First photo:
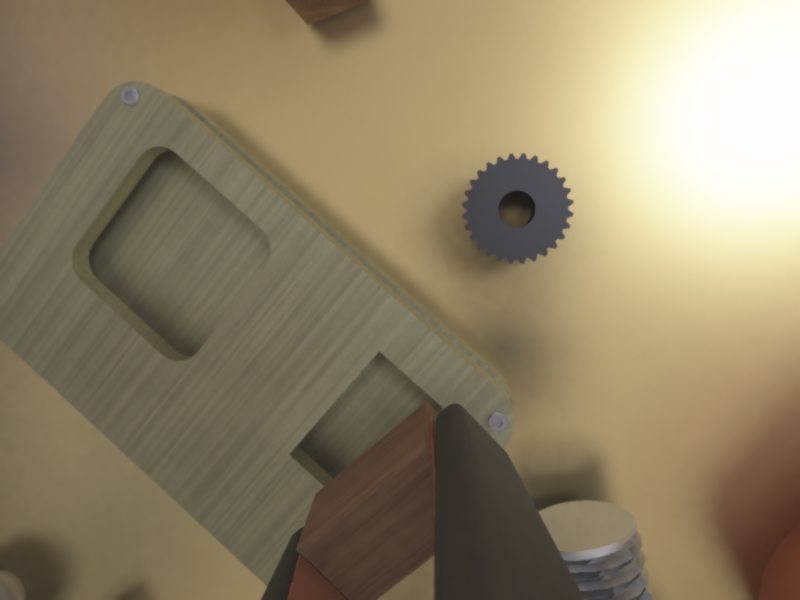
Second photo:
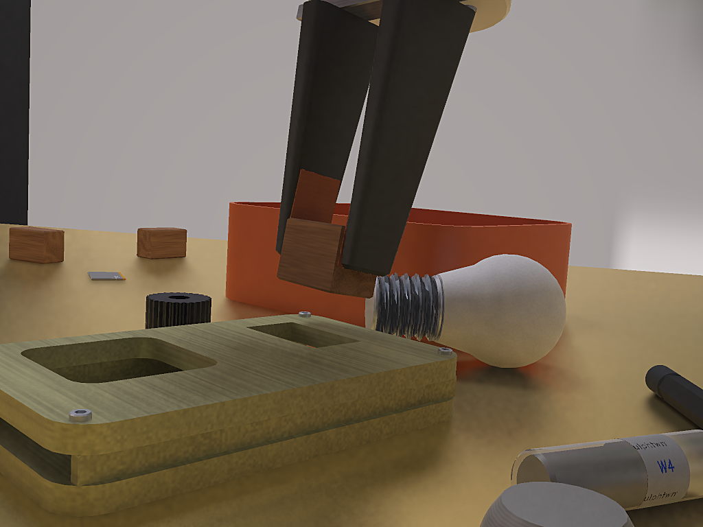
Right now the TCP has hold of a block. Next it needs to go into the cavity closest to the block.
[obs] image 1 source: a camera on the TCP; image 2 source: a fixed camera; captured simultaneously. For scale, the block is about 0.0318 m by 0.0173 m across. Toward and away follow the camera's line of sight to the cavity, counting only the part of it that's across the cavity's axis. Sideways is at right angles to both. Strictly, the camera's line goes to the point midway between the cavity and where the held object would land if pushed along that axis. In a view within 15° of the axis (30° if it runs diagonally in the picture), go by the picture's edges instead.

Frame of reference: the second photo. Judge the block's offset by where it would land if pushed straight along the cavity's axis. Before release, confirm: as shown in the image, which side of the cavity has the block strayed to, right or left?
Right

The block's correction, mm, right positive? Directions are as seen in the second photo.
-5.9 mm

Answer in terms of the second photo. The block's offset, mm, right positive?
5.9 mm

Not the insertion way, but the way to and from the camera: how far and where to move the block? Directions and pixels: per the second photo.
9.5 mm closer to the camera

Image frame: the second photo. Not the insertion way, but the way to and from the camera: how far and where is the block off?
9.5 mm too far from the camera

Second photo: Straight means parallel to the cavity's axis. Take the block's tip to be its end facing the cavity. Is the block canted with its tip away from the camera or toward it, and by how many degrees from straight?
Tip toward the camera, 5°

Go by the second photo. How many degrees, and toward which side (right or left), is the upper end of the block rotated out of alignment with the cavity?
7° to the right
